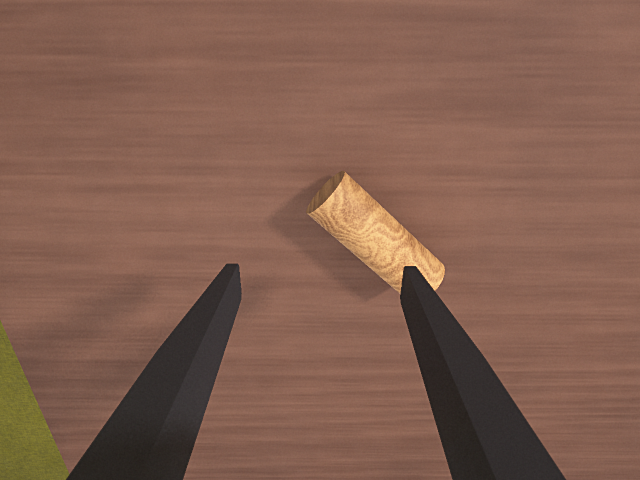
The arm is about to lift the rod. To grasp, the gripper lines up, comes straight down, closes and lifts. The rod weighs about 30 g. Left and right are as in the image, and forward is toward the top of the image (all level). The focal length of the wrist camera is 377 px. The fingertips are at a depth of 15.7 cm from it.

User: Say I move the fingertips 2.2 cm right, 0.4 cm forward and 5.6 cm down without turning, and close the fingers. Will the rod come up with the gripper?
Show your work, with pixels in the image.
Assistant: Open fingertips: [300, 220] and [423, 221]
Their height above the table: 1.0 cm
Way in: clear.
The fingers overlap it by 1.9 cm from their tips.
Width at the pads: 5.1 cm
Once gripped, the pads press on it head-on.
Weight: about 30 g
Center of mass: [377, 239], 1.3 cm horizontally from the middle of where it's gripped
The pads can hold that.
Answer: Yes
